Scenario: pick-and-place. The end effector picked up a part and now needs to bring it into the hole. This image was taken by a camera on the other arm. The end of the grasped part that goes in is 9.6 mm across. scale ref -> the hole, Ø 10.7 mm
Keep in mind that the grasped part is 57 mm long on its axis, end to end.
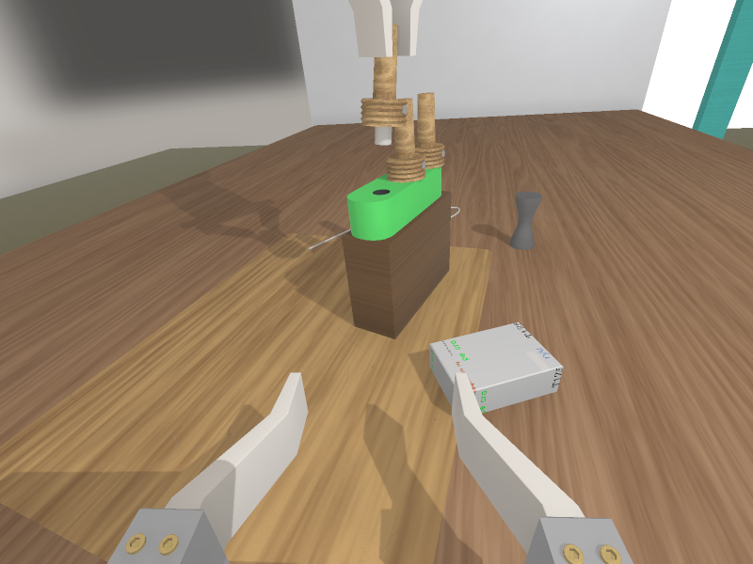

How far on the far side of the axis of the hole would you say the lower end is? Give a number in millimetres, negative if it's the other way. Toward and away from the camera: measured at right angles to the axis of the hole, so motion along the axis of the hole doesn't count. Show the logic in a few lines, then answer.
Lower end at [383, 144], hole at [381, 192]
Gap along the axis ≈ 26.2 mm
Pushed straight in, it lands at [386, 188]
Its miss has a component of 3.5 px away from the camera
Scale that way ≈ 0.49 px/mm
Offset = 3.5 / 0.49 = 7.1 mm
So: 7.1
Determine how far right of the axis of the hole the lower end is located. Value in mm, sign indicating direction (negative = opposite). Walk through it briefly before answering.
Lower end at [383, 144], hole at [381, 192]
Gap along the axis ≈ 26.2 mm
Pushed straight in, it lands at [386, 188]
Its miss has a component of 5.0 px right
Scale that way ≈ 1.63 px/mm
Offset = 5.0 / 1.63 = 3.1 mm
So: 3.1
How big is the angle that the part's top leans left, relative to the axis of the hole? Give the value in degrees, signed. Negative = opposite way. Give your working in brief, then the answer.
Lower end at [383, 144]
30 mm back along its center line: [384, 85]
If it were straight, that would be at [379, 86]
The difference has a component of 5.9 px right
At about 1.85 px/mm, that's 5.9 / 1.85 = 3.2 mm
Its top leans asin(3.2 / 30) = 6° that way, so its lower end points left
So: -6
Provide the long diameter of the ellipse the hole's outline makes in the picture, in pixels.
18 px
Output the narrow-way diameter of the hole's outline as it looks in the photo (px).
5 px
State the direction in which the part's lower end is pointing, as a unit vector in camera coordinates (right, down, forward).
[-0.03, 0.89, 0.46]
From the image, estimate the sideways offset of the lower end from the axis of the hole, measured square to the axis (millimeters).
7.7 mm
